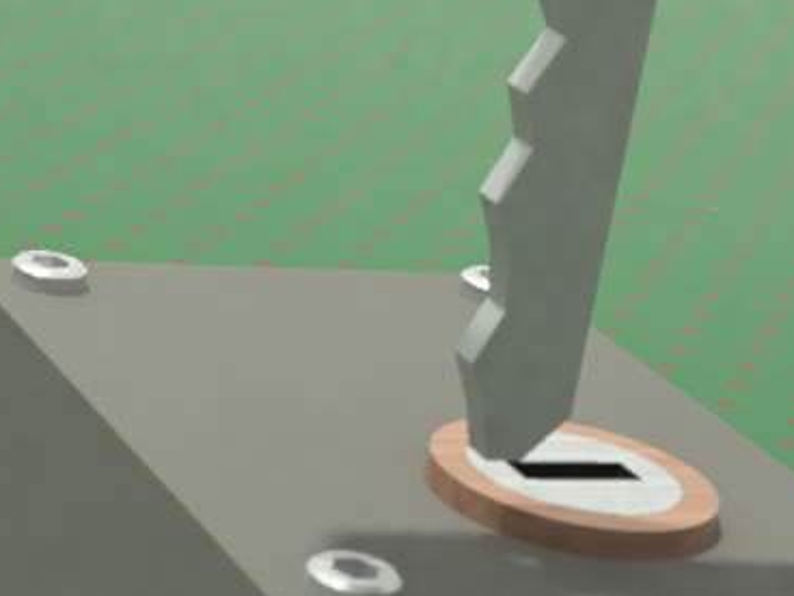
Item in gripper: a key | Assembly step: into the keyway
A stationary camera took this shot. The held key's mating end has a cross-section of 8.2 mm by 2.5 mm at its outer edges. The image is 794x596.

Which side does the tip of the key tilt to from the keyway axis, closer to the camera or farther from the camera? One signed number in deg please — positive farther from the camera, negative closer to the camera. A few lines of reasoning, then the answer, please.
If it were straight, the key would be seen about 70° from end-on
It's seen about 70° from end-on
Its top leans 70 - 70 = 0°
Answer: 0
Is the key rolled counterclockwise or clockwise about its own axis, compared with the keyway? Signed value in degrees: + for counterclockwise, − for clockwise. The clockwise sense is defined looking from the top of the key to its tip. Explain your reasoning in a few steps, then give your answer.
Across its tip, its midline runs from [476, 453] to [512, 453]
Matched to the keyway, that would run from [477, 453] to [511, 452]
So it's rolled about 1° clockwise
Answer: -1
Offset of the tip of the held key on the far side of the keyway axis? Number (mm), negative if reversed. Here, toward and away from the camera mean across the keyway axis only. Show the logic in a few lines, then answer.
Tip at [494, 453], keyway at [573, 471]
Gap along the axis ≈ 3.7 mm
Pushed straight in, it lands at [482, 507]
Its miss has a component of 54.5 px closer to the camera
Scale that way ≈ 5.32 px/mm
Offset = 54.5 / 5.32 = 10.2 mm
Answer: -10.2
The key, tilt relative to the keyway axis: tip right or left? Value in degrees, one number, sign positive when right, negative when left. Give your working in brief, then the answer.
Tip at [494, 453]
20 mm back along its center line: [554, 148]
If it were straight, that would be at [560, 148]
The difference has a component of 5.2 px left
At about 16.75 px/mm, that's 5.2 / 16.75 = 0.3 mm
Its top leans asin(0.3 / 20) = 1° that way, so its tip points right
Answer: 1
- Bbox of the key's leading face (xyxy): [468, 445, 521, 460]
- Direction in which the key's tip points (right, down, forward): [-0.13, 0.93, 0.34]
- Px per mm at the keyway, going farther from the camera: 5.1
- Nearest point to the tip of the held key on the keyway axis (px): [585, 419]
